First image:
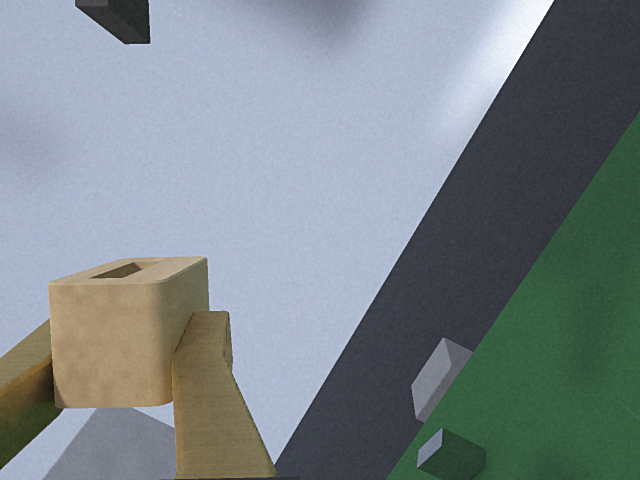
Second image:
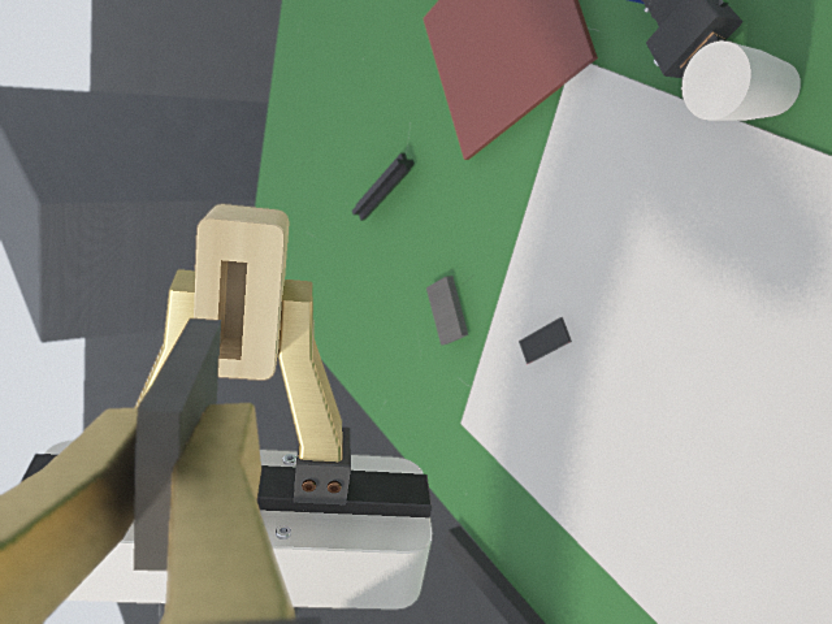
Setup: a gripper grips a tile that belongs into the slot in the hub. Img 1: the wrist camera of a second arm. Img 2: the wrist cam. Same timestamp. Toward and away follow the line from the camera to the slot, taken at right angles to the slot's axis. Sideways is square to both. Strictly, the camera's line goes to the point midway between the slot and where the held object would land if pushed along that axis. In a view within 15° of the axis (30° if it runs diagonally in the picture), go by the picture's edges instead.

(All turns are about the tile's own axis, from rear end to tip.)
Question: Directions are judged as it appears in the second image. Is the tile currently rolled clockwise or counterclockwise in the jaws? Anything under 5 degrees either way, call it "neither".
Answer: clockwise

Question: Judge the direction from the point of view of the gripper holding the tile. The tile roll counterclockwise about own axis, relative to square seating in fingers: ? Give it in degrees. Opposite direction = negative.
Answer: -9
